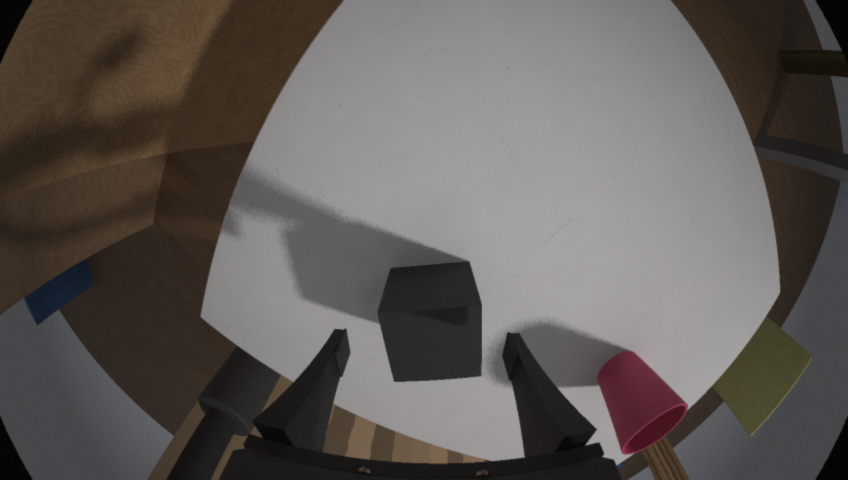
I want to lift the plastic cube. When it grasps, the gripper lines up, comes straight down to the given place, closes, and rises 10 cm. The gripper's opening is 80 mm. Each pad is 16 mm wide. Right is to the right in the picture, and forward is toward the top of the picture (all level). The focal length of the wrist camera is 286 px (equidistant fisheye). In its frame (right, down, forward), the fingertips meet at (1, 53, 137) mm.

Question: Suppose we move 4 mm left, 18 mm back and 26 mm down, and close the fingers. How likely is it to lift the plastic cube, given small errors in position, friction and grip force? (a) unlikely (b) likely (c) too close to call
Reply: b

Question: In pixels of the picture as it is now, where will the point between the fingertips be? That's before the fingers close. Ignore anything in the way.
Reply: (419, 339)
